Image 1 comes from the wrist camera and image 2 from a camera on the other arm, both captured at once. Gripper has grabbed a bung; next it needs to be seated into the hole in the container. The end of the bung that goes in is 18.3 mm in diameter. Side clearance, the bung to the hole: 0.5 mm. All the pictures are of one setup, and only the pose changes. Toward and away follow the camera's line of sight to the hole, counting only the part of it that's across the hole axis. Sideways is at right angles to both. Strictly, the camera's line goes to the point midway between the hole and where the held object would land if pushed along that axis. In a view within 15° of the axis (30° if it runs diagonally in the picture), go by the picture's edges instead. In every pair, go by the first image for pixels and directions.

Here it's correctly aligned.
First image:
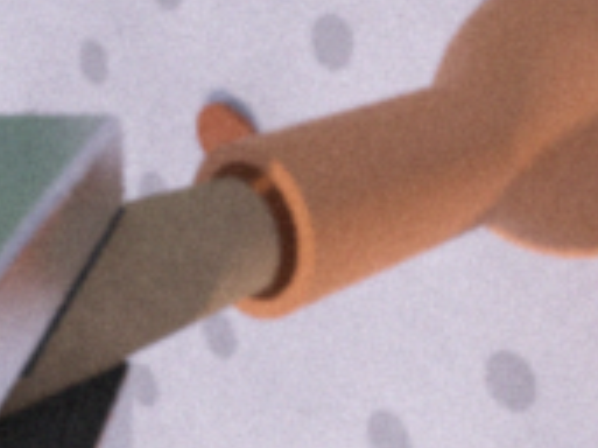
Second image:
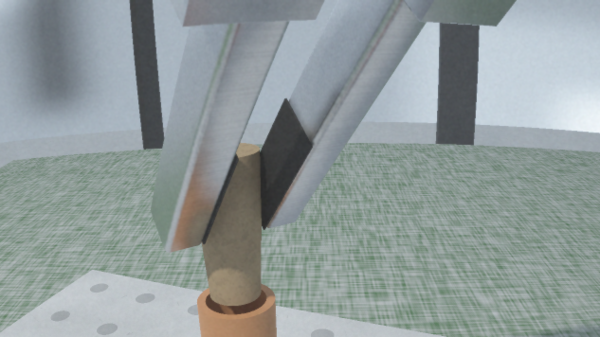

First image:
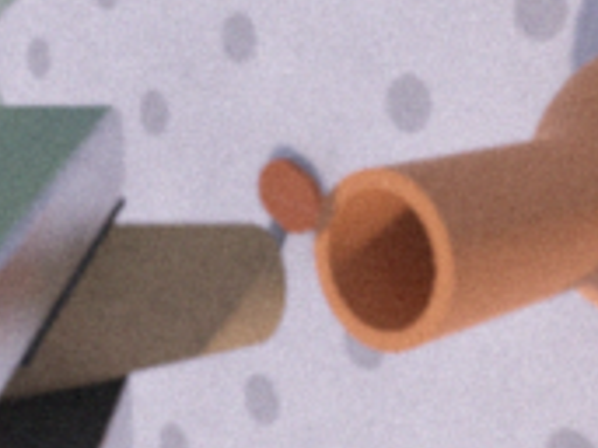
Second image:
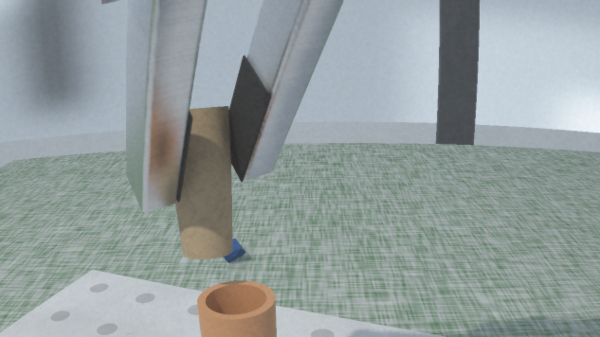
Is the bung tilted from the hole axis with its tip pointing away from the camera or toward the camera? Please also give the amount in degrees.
Toward, 5.9 degrees
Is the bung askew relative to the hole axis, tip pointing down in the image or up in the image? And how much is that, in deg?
Down, 6.6 degrees
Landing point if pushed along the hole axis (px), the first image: (318, 265)

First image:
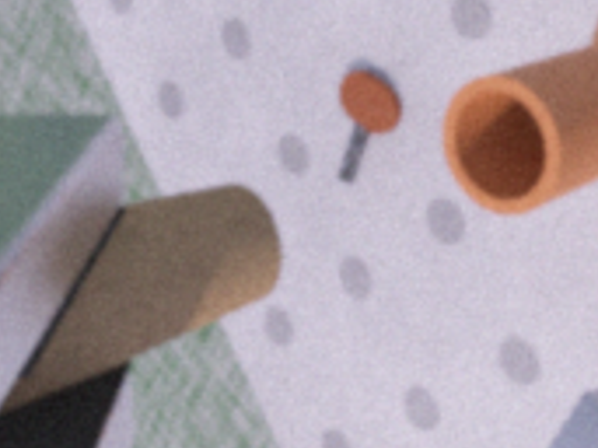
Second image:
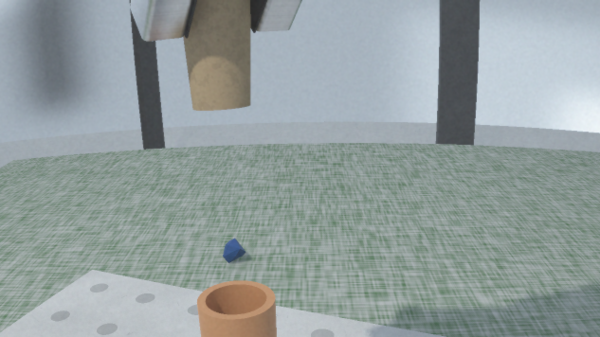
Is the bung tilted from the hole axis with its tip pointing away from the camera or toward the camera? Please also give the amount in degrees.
Toward, 2.2 degrees
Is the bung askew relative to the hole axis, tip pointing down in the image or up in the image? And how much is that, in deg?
Down, 2.1 degrees
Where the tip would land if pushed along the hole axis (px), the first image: (499, 146)

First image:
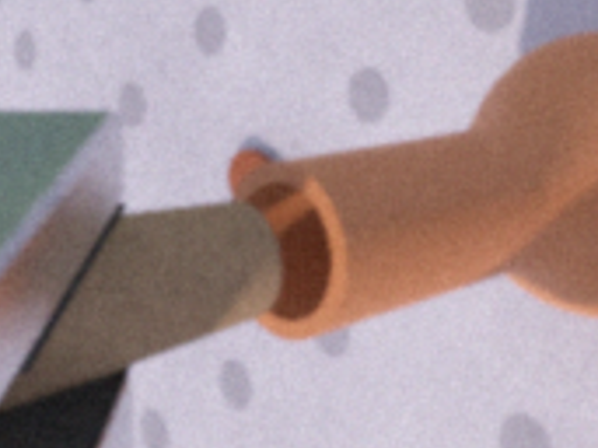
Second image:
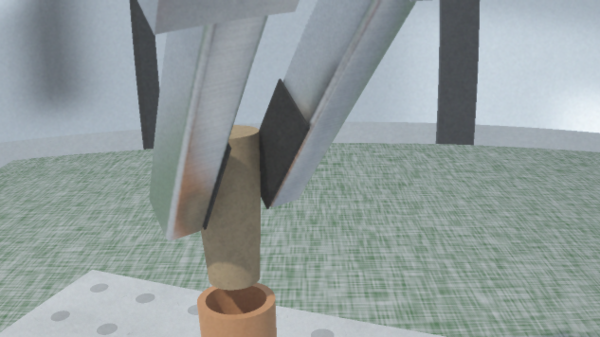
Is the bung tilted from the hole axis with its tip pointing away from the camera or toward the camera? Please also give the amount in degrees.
0.0 degrees
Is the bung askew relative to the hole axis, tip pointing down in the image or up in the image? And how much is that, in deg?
0.0 degrees
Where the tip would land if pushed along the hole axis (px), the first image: (281, 249)
